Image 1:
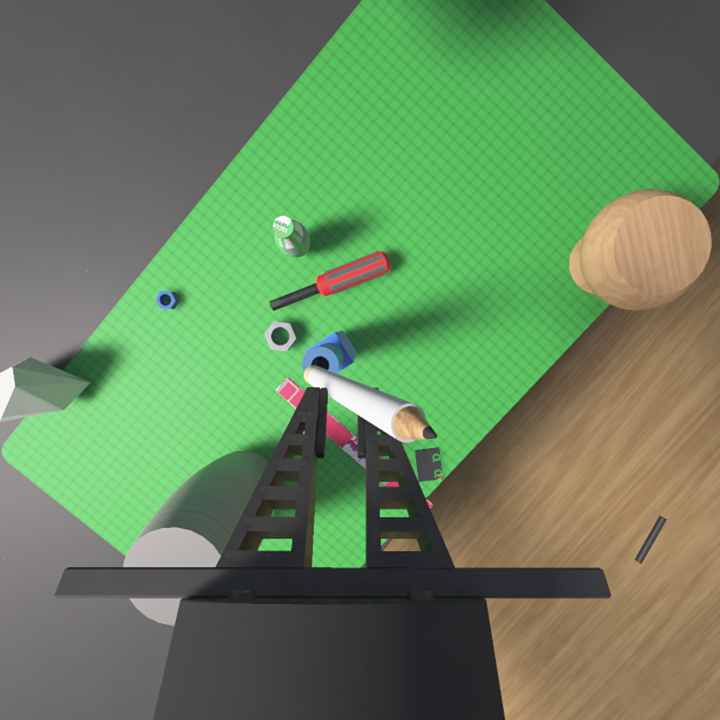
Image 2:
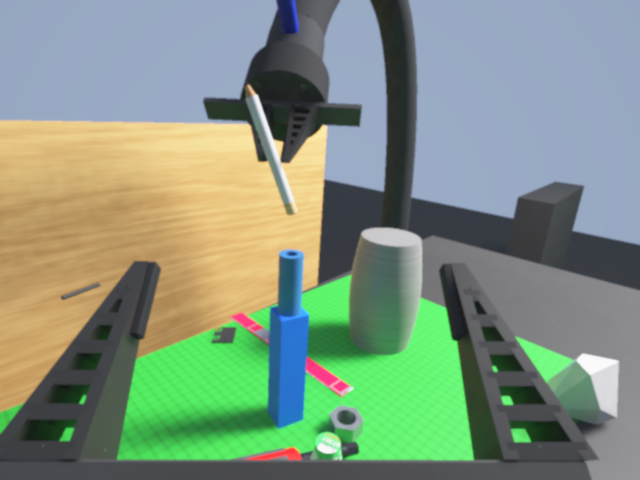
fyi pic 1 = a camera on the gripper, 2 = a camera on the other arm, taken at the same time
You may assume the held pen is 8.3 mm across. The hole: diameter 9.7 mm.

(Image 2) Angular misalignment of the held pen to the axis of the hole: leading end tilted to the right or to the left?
right

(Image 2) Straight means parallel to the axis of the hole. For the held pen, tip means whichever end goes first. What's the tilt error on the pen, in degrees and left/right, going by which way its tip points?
21° right
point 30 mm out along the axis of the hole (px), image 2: (292, 216)
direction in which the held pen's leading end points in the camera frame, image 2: [0.31, 0.91, 0.28]
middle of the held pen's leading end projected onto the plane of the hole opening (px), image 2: (291, 253)
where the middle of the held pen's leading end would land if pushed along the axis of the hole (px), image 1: (321, 366)
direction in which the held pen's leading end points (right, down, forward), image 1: [-0.35, -0.08, 0.93]
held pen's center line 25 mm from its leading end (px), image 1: (328, 382)

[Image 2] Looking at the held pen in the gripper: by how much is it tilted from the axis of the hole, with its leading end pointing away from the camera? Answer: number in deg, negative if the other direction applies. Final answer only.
-2
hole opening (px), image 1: (320, 365)
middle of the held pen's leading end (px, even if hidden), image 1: (312, 374)
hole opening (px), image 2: (291, 253)
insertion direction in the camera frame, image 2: [-0.06, 0.95, 0.30]
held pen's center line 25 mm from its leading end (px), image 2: (281, 182)
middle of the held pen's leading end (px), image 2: (292, 214)
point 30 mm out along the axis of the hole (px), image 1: (312, 372)
